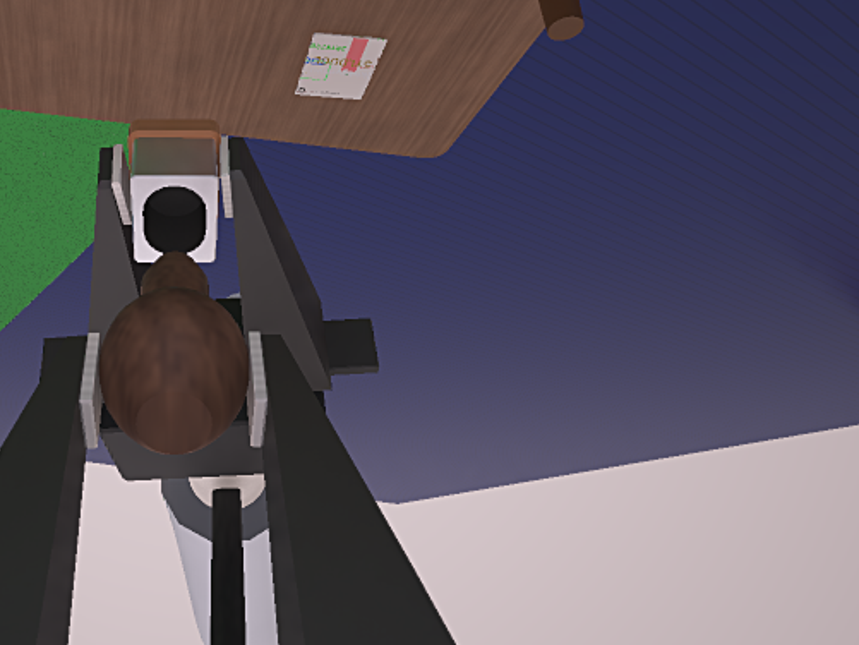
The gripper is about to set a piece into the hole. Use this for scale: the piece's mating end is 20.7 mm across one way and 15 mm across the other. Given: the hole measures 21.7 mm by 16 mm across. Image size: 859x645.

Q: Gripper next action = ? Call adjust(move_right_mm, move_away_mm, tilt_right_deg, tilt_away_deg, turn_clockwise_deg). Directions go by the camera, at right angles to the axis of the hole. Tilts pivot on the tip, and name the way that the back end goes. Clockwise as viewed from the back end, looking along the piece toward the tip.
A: adjust(-0.2, 0.3, 0, 0, 0)

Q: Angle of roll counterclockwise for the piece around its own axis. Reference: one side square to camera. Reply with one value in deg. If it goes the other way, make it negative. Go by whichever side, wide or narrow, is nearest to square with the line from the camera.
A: 1
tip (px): (175, 273)
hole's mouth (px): (174, 221)
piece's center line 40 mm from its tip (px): (174, 409)
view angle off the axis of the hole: 36°
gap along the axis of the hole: 20.5 mm
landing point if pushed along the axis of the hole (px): (175, 221)
